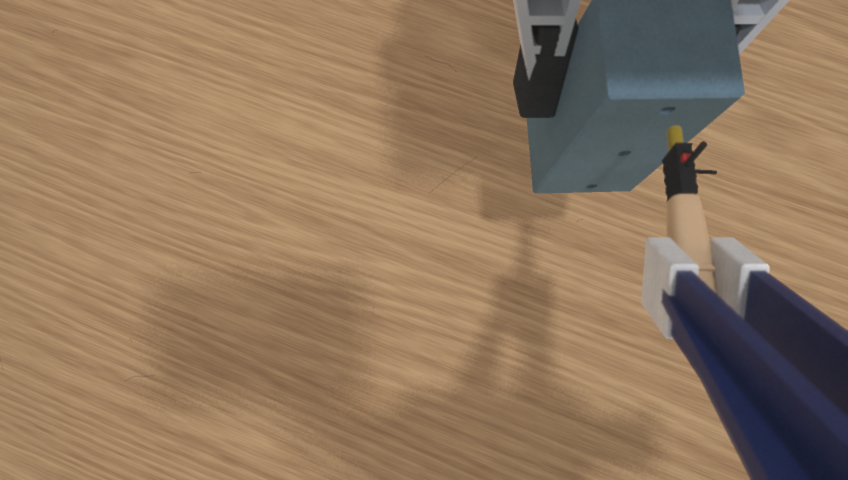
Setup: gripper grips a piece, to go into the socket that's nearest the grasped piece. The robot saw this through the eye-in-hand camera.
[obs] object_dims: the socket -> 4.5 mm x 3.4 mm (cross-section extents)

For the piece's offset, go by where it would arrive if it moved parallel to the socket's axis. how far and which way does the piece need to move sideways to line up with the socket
1 mm left
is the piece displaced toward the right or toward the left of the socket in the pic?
toward the right
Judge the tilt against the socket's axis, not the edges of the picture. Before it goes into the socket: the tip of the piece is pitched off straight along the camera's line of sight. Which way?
Away from the lens
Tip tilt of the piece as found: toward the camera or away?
As found, the tip is tilted 9° away from the camera.
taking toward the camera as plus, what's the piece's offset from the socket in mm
+2 mm
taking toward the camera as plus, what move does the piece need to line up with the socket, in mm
-2 mm
